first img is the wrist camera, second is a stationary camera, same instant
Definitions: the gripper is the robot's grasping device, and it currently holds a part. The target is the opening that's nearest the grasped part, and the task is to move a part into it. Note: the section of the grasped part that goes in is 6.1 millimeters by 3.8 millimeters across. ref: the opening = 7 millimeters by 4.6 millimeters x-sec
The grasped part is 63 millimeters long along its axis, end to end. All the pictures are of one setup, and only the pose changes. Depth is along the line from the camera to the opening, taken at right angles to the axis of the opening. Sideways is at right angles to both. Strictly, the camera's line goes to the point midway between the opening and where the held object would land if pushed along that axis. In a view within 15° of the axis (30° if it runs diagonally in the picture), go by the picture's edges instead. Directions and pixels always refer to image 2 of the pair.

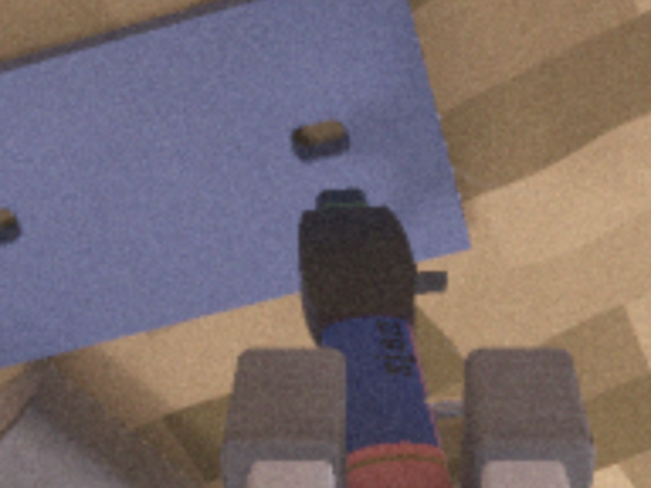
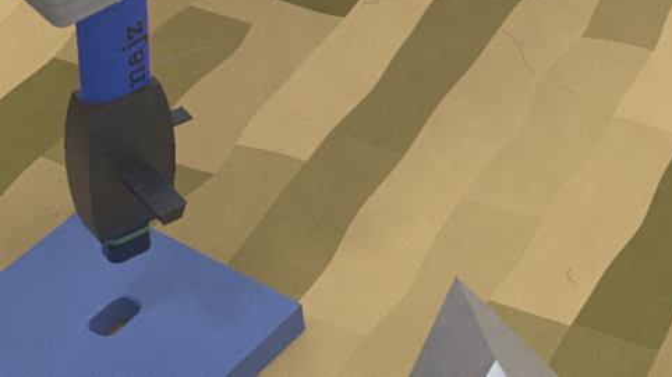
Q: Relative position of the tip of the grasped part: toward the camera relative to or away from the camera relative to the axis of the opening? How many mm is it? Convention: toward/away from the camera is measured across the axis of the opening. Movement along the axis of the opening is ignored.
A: Toward, 1.4 mm

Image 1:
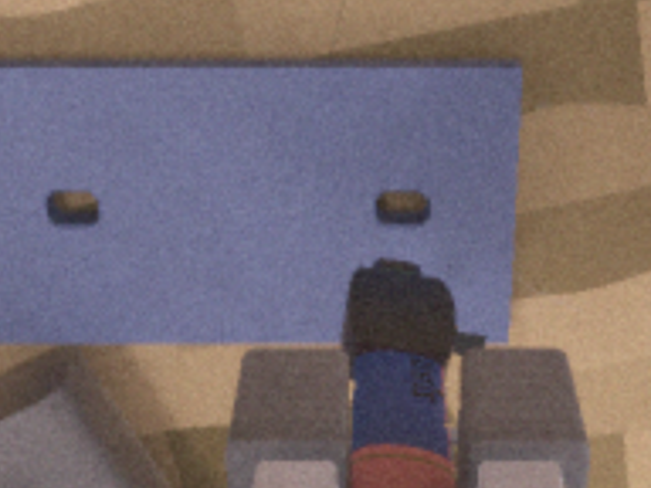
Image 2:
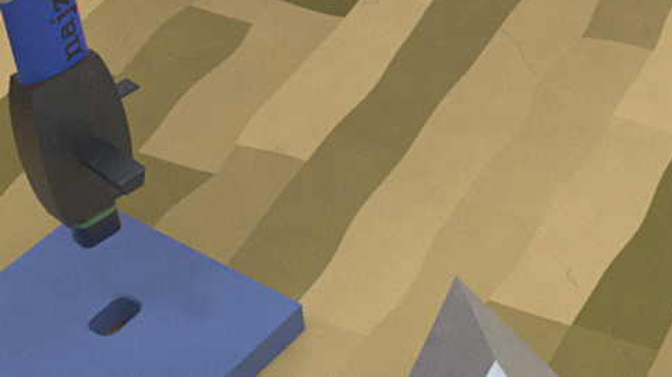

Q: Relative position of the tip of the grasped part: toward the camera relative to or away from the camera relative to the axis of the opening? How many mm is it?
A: Toward, 2.3 mm

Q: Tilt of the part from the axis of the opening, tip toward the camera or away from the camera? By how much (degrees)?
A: Toward, 2 degrees

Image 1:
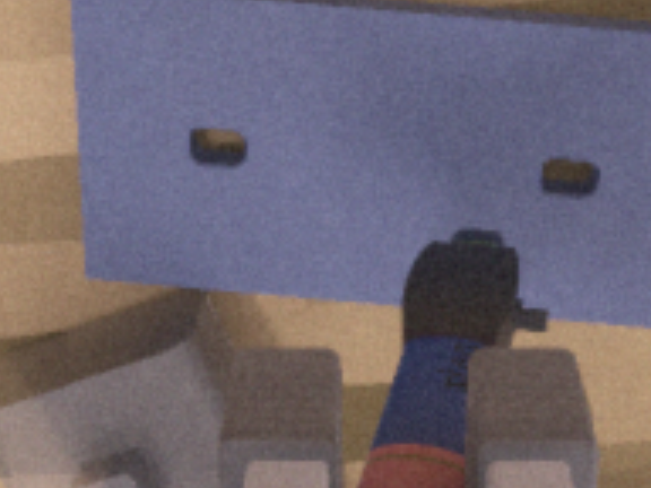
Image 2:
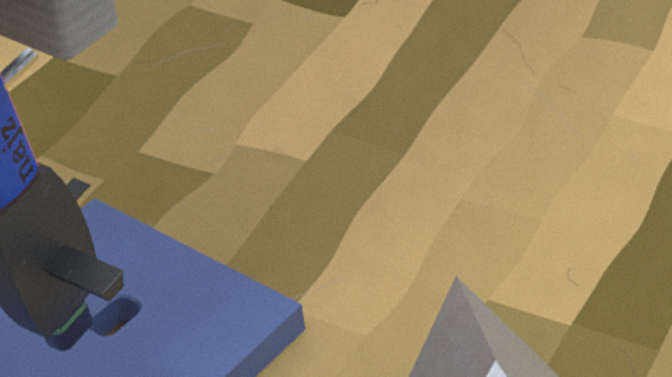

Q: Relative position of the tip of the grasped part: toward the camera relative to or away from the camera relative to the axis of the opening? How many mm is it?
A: Toward, 10.7 mm

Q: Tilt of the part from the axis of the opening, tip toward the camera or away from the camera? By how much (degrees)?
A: Away, 4 degrees
